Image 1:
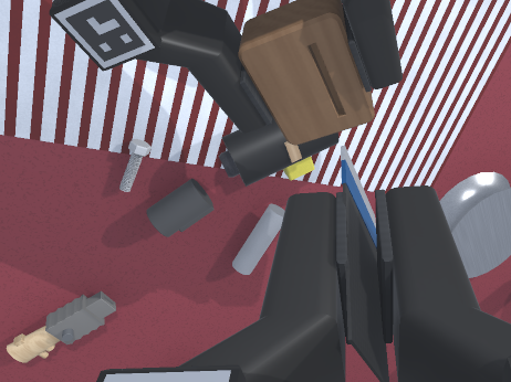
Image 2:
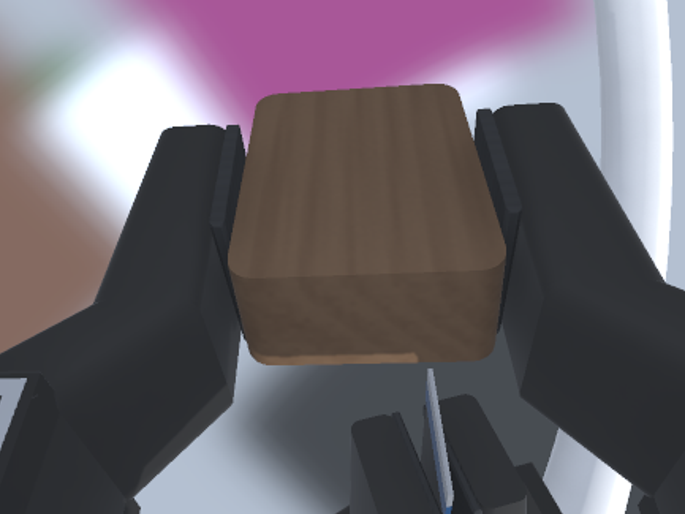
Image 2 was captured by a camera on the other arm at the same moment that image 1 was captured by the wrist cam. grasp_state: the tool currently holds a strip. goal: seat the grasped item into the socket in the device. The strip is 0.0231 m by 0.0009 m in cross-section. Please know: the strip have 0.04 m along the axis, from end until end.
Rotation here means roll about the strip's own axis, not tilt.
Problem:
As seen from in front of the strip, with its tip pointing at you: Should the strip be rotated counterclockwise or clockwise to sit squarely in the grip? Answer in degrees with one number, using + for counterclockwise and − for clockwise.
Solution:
13.8

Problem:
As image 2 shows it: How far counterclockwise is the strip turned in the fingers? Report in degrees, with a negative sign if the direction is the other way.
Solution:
-13.8
